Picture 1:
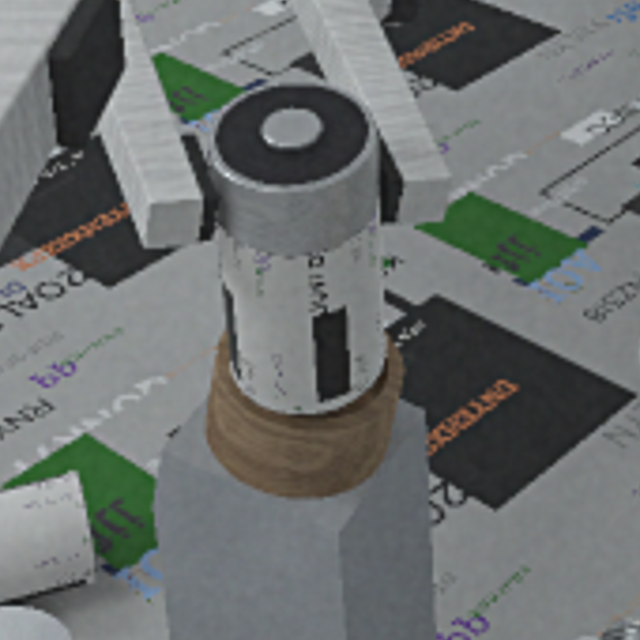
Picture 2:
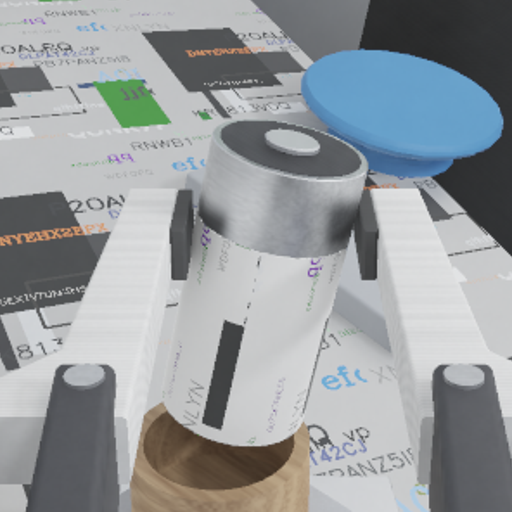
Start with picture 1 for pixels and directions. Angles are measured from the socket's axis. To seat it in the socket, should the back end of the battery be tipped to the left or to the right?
right
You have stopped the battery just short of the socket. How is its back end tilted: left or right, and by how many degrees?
Left, 10.3°
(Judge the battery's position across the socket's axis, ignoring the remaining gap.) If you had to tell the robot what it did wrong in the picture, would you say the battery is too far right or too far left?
I'd say it's too far left.
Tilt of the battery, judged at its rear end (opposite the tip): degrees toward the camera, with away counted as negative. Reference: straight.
6.0°
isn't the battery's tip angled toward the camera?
no
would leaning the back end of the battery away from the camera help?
yes
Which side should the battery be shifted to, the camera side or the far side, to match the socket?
The far side, 4.4 mm.
